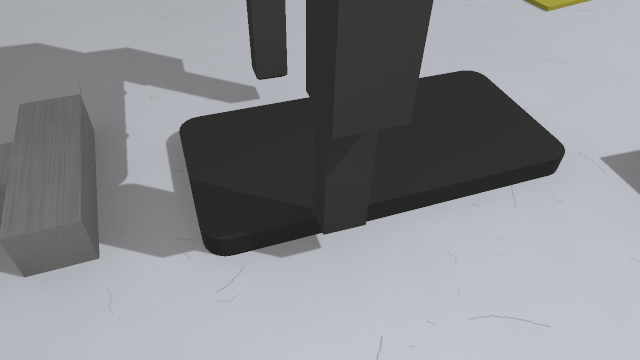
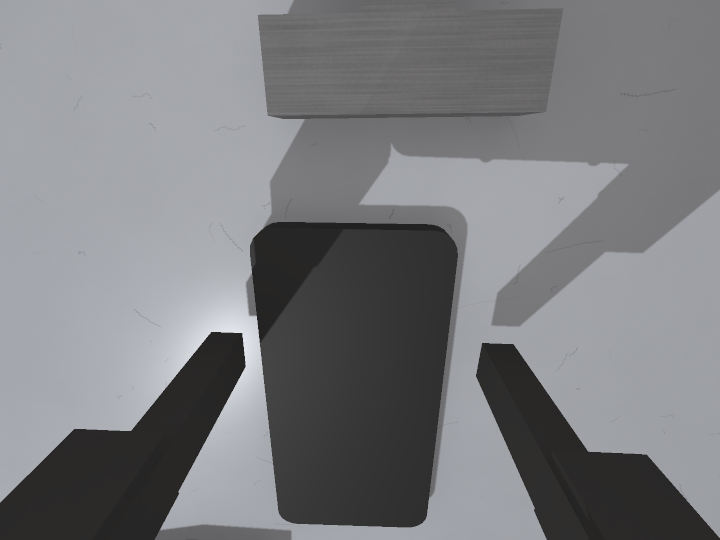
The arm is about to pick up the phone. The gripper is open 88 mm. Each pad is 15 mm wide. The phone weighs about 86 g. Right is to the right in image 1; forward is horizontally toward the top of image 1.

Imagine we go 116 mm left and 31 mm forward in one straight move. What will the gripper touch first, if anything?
The T-shaped solid steel part
